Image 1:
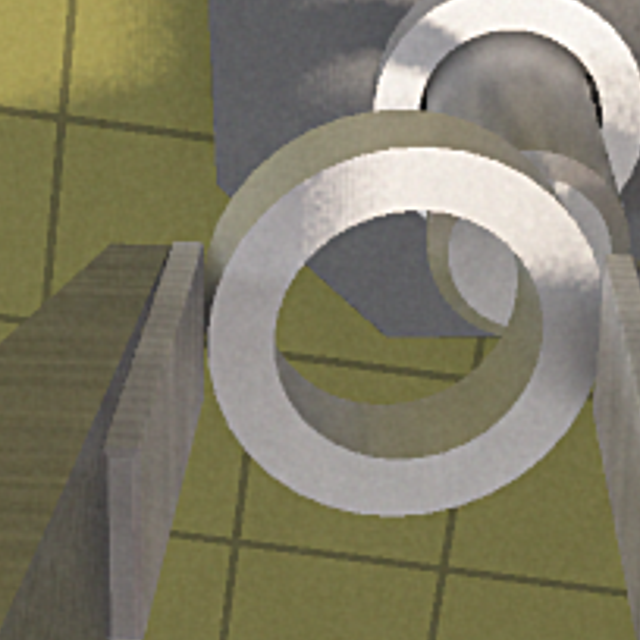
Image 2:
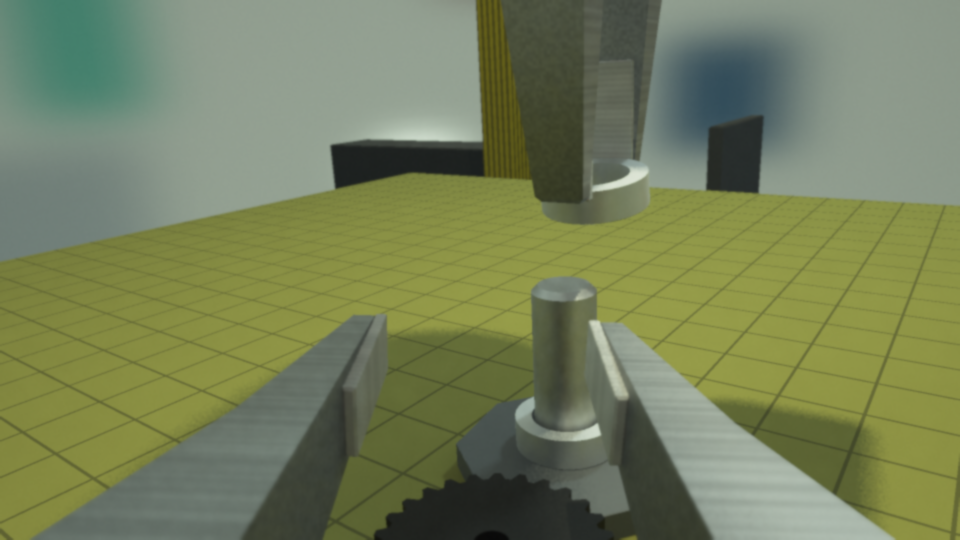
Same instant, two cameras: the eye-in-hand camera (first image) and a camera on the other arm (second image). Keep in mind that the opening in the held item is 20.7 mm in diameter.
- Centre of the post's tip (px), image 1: [529, 254]
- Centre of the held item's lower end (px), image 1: [391, 288]
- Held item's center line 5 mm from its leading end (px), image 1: [400, 314]
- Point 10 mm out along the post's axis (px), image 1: [535, 296]
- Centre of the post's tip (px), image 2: [563, 284]
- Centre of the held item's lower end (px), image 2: [595, 205]
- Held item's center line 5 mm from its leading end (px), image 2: [594, 188]
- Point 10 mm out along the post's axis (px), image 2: [563, 250]
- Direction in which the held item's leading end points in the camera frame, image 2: [0.14, 0.90, 0.41]
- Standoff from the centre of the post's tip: 20.7 mm
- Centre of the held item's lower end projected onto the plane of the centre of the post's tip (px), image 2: [595, 273]
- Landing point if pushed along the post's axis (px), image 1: [395, 200]
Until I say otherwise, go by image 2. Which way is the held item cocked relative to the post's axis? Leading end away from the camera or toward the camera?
Away
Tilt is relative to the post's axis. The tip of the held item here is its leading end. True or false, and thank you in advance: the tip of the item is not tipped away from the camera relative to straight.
False
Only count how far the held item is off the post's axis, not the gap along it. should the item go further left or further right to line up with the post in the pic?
further left
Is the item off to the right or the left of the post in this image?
The right
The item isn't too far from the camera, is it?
Yes, it is.
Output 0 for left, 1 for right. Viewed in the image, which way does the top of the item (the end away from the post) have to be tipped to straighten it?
1
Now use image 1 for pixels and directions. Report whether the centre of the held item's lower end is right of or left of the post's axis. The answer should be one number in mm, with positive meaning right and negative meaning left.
-12.0
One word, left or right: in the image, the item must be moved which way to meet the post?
right
